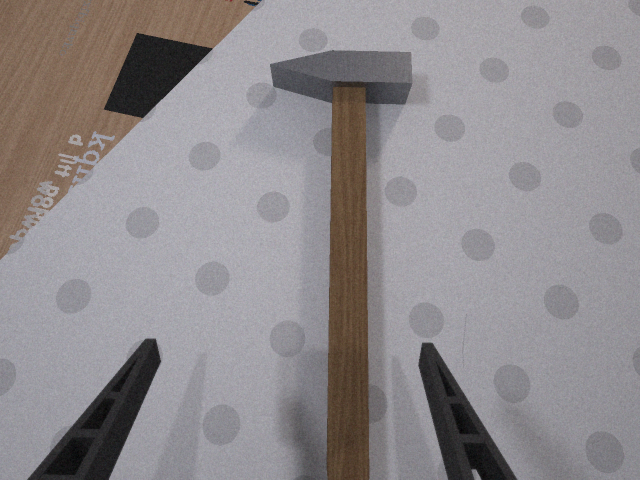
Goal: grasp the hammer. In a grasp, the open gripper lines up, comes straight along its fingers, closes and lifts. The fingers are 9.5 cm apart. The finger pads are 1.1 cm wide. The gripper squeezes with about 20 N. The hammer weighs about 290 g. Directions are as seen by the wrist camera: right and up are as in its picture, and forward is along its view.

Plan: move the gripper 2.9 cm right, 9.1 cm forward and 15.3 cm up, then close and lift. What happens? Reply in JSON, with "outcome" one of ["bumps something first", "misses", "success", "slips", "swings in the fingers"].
{"outcome": "misses"}
